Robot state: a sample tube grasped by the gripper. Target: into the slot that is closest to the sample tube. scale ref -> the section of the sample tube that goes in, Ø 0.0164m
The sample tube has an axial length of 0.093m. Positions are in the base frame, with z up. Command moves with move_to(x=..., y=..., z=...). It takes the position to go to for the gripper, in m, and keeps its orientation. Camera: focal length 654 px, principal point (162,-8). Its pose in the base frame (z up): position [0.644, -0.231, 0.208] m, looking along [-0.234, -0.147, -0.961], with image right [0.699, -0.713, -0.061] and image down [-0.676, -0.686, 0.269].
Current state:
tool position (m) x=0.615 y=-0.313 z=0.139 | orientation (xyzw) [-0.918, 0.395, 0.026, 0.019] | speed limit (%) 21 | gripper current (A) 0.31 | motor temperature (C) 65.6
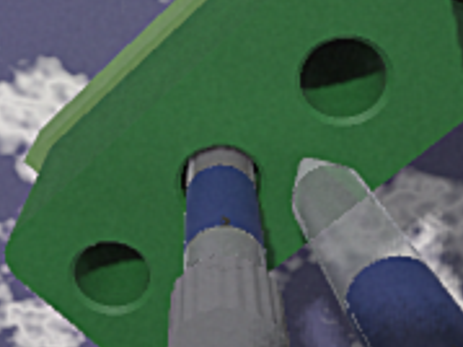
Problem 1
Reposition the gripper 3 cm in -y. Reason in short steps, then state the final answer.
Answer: Now at x=0.615 y=-0.313 z=0.139
Move by x=0.000 y=-0.030 z=0.000
x: 0.615 + 0.000 = 0.615
y: -0.313 - 0.030 = -0.343
z: 0.139 + 0.000 = 0.139
So: move_to(x=0.615, y=-0.343, z=0.139)
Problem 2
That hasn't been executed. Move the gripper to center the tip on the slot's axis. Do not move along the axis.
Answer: move_to(x=0.635, y=-0.303, z=0.139)
